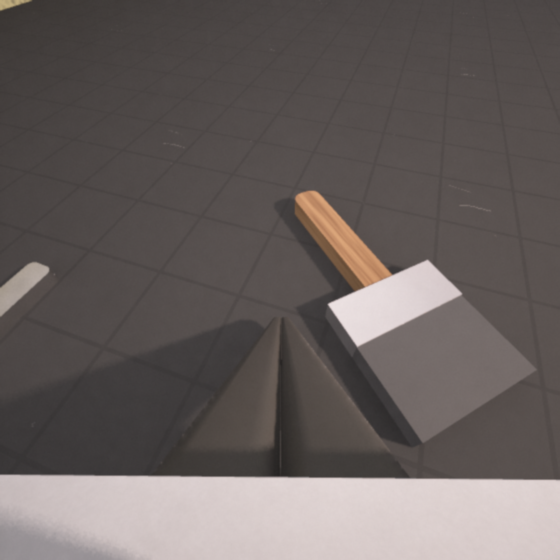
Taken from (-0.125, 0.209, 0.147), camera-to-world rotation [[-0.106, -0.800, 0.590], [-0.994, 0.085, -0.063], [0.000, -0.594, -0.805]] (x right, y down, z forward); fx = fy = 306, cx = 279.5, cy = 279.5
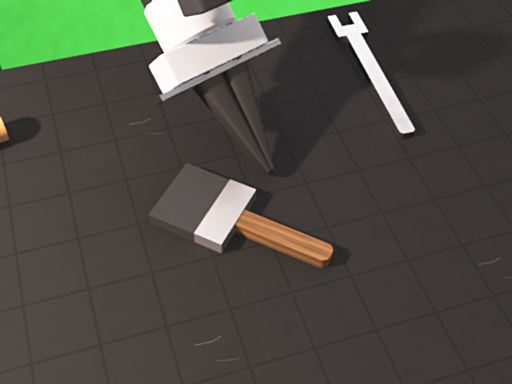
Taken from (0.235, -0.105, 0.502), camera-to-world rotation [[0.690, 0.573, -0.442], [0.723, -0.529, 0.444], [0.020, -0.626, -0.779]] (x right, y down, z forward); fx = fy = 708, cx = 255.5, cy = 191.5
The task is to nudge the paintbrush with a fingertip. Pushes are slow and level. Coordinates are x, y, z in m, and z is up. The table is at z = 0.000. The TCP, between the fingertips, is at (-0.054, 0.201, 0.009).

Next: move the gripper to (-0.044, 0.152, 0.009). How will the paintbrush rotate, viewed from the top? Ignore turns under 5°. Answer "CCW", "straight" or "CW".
straight

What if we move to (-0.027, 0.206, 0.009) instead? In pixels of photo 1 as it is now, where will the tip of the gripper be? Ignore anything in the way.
(266, 285)

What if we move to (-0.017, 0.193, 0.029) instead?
(287, 245)
